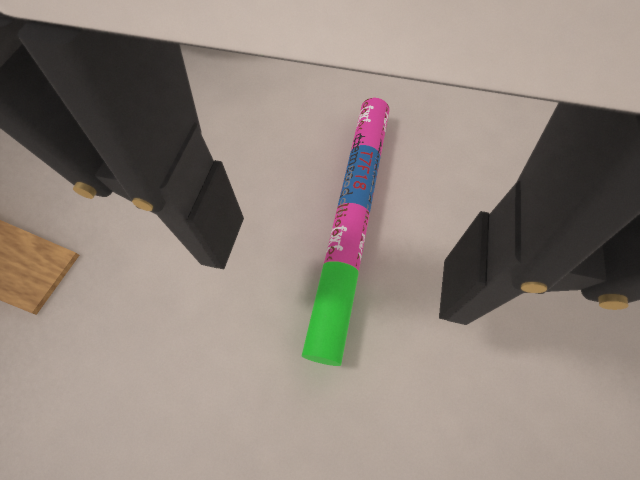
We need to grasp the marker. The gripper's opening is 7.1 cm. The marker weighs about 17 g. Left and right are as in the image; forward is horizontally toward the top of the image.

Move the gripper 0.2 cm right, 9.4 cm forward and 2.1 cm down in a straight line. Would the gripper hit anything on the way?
No.
